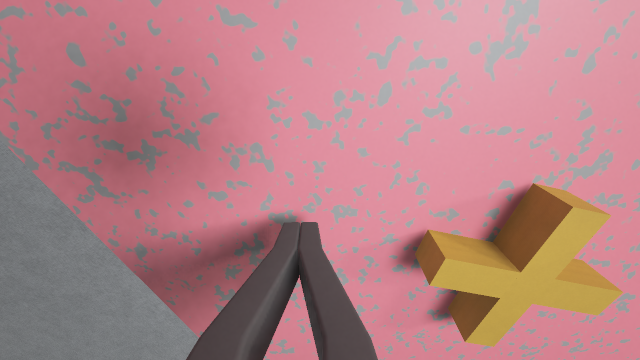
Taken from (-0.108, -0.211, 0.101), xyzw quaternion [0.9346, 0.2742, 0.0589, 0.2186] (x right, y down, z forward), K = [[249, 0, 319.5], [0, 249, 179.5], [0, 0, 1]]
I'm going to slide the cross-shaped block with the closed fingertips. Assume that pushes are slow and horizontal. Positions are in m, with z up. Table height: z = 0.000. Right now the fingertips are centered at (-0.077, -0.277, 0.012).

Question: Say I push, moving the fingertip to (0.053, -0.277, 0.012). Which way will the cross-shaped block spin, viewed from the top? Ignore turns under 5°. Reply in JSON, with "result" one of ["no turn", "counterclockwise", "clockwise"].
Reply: {"result": "counterclockwise"}

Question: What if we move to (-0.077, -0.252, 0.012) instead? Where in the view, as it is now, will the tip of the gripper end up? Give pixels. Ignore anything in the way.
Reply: (333, 196)

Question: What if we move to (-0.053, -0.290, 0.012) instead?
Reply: (330, 275)
